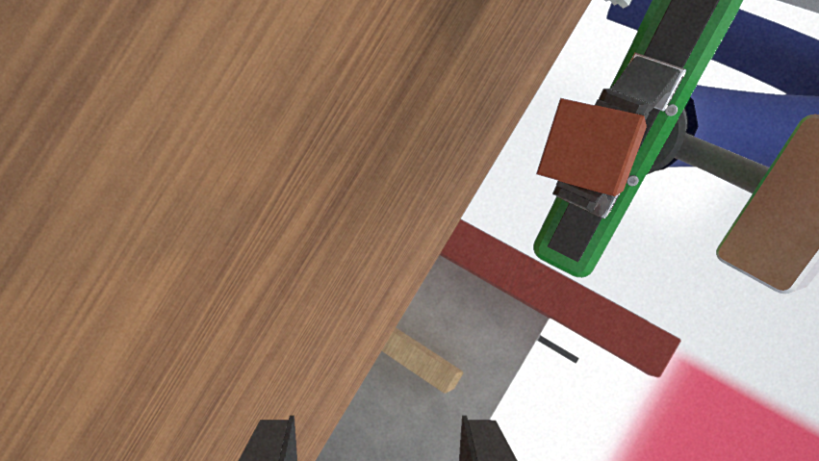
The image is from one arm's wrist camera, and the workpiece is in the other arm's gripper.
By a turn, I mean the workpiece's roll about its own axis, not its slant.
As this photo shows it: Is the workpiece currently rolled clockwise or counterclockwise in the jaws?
counterclockwise
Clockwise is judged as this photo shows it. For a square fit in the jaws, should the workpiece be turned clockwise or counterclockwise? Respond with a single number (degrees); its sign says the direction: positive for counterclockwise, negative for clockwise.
-9
